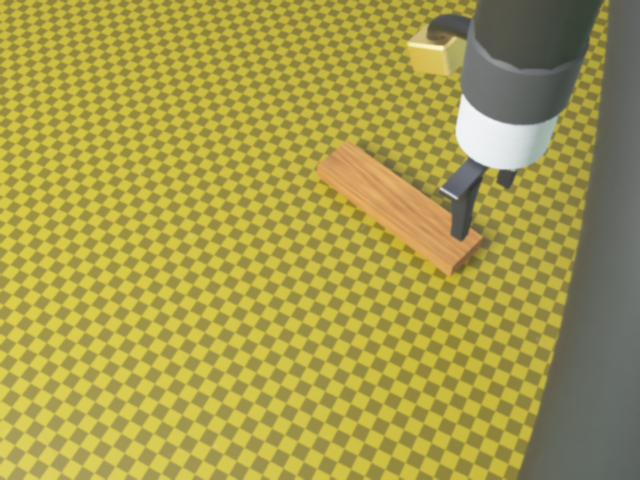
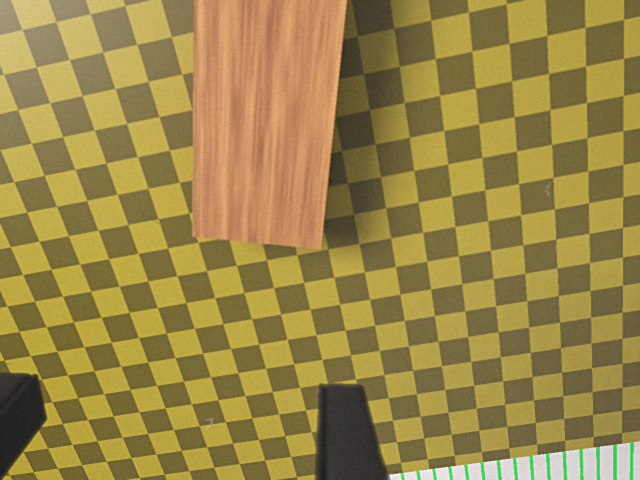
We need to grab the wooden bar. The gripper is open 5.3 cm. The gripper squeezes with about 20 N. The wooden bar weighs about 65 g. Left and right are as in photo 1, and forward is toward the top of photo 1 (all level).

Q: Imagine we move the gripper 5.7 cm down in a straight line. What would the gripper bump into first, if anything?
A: Nothing
